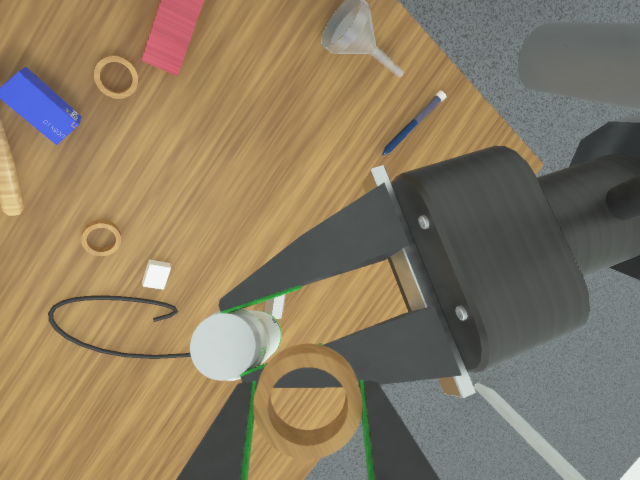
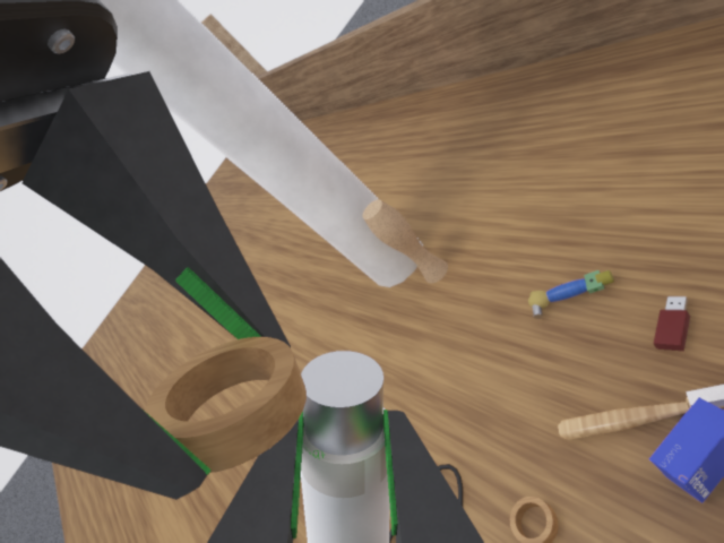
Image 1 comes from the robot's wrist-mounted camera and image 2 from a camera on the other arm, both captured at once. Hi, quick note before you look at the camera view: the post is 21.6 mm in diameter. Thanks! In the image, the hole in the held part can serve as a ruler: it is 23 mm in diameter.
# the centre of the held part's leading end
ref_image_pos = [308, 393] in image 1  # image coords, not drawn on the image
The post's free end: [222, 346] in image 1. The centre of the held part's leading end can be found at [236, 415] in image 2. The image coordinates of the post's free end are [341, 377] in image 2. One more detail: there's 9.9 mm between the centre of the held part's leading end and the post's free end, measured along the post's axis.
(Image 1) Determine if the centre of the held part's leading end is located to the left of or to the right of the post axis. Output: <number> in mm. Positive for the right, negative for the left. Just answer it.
28
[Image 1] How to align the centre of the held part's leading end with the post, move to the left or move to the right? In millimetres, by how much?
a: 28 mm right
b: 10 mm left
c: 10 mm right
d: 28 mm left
d
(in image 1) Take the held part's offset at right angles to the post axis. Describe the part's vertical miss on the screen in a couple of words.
Too far down
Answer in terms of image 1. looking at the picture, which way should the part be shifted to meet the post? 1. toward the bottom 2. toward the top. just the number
2
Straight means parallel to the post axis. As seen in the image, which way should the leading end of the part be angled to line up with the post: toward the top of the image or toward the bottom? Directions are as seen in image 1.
bottom
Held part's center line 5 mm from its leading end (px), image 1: [308, 400]
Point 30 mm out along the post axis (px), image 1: [201, 353]
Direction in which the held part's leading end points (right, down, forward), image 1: [-0.02, -0.06, 1.00]
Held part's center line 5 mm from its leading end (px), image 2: [227, 396]
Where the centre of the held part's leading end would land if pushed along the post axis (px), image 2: [242, 448]
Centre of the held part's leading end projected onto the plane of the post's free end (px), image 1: [308, 388]
